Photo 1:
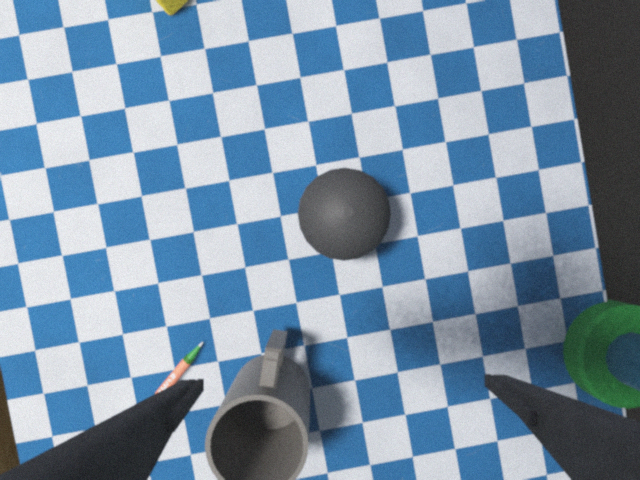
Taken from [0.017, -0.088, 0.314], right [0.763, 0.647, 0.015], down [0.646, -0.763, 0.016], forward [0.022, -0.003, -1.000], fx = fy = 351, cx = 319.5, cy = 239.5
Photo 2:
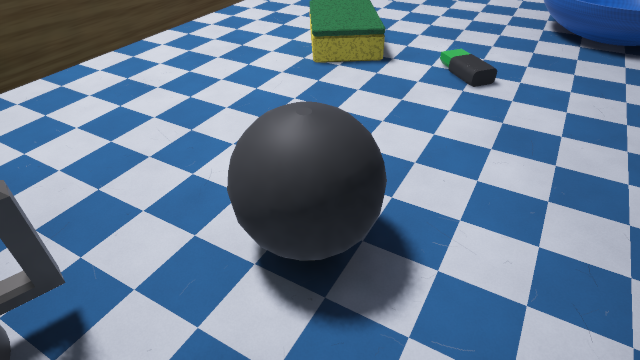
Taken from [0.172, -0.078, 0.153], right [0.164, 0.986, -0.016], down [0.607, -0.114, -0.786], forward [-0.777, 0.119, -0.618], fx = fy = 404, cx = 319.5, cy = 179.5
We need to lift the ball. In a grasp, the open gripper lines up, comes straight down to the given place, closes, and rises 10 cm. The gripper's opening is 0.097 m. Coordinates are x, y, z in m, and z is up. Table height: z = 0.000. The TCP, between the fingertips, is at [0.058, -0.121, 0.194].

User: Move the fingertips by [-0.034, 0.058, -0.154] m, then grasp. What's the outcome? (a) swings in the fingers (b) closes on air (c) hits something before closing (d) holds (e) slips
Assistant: d

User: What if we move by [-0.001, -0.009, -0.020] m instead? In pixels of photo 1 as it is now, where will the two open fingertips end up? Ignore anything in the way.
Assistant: [202, 377] and [442, 374]

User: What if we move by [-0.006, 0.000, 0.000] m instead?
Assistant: [190, 372] and [470, 368]
